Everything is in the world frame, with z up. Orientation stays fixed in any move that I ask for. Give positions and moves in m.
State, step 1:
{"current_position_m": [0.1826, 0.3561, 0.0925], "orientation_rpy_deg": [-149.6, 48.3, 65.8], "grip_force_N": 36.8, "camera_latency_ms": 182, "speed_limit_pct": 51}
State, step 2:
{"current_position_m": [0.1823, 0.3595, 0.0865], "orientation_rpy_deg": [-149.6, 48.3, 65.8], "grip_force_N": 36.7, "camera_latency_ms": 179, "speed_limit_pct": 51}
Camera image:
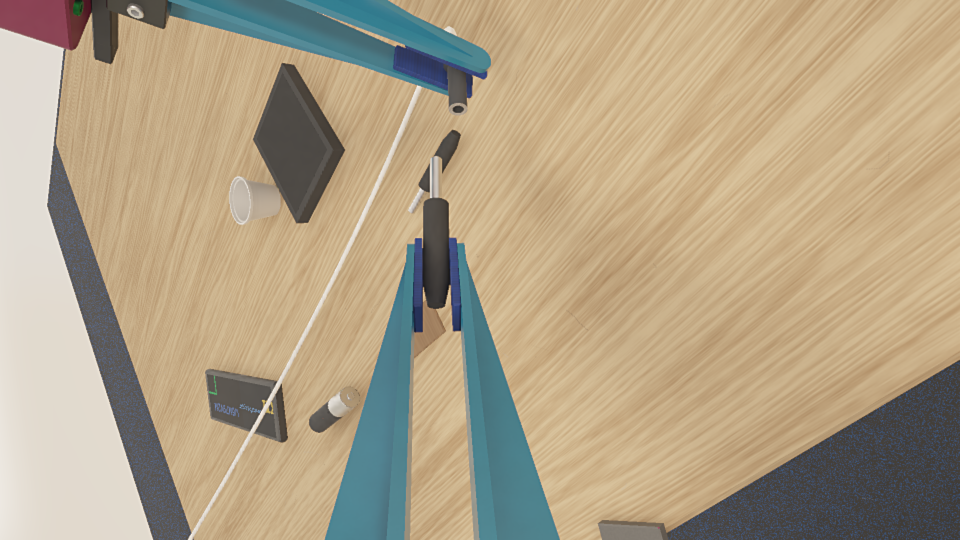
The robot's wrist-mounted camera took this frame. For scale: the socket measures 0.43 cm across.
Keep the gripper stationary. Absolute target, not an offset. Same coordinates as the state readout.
[0.1823, 0.3595, 0.0865]

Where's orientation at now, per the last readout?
[-149.6, 48.3, 65.8]
